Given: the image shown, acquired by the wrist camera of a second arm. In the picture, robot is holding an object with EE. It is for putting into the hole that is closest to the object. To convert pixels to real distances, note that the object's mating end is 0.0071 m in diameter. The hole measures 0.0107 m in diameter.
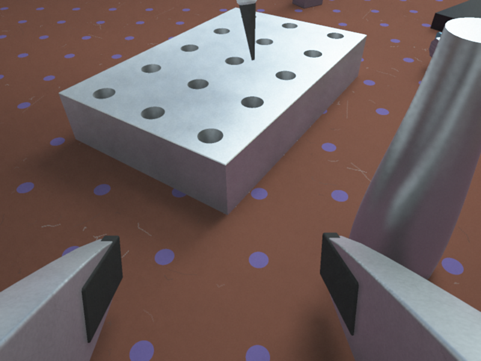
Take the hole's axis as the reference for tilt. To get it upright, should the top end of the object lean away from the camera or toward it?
toward

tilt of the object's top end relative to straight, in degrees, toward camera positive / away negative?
-13°

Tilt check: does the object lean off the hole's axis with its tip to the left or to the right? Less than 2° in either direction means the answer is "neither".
right

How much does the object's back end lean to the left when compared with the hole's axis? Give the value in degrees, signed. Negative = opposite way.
7

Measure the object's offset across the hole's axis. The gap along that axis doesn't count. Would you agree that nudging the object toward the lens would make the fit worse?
No

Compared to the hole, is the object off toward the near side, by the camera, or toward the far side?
Toward the far side, 6 mm.
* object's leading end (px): [253, 59]
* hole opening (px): [252, 102]
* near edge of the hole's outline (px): [252, 108]
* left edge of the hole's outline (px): [240, 101]
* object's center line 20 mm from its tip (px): [248, 10]
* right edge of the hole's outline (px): [263, 102]
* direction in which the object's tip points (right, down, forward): [0.12, 0.87, 0.48]
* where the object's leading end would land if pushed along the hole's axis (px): [252, 95]
